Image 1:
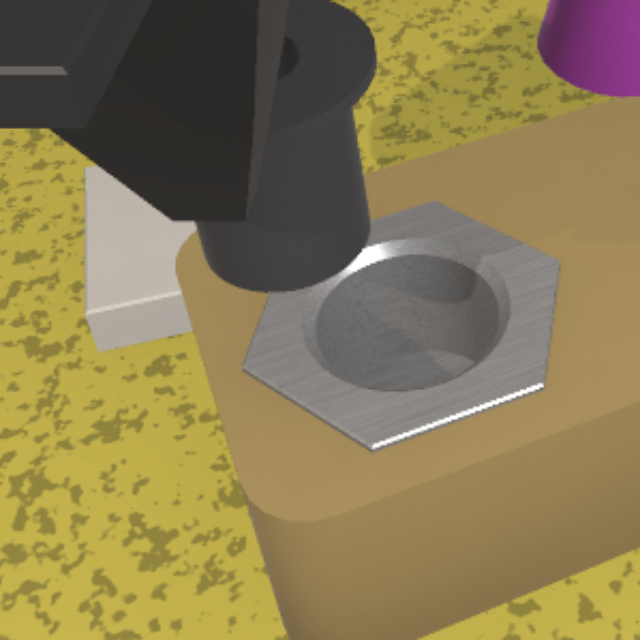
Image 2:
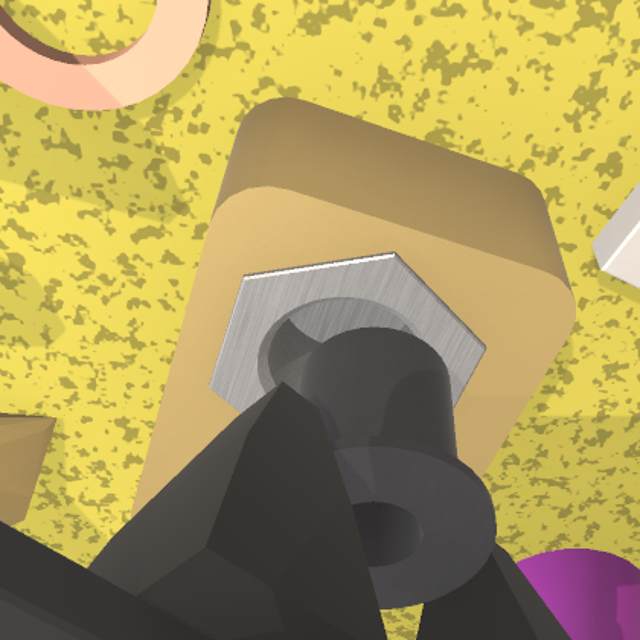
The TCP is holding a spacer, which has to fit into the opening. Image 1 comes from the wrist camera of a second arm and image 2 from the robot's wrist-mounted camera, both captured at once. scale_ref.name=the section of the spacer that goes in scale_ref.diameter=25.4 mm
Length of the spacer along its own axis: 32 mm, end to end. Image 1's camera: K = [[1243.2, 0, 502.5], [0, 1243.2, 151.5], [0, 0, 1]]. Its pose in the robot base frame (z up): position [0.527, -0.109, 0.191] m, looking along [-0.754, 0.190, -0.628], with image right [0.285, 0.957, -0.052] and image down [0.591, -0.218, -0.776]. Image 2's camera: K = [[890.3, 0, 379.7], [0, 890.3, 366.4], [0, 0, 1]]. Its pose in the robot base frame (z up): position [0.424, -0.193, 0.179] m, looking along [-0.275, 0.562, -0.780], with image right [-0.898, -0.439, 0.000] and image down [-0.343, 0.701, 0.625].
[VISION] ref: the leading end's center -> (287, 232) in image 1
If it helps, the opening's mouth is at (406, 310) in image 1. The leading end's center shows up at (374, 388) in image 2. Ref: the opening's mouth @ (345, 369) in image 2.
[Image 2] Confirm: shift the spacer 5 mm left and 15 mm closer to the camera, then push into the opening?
No. That move goes the wrong way. Shift the spacer 5 mm left and 15 mm farther from the camera. Then slide it straight in.
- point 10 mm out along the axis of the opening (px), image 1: (400, 267)
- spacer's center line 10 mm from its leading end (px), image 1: (276, 182)
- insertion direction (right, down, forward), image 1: [0.05, 0.78, 0.63]
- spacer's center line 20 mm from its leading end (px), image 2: (374, 474)
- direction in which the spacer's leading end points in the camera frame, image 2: [0.00, -0.63, 0.78]
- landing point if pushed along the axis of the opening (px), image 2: (375, 306)
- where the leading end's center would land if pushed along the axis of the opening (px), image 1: (310, 339)
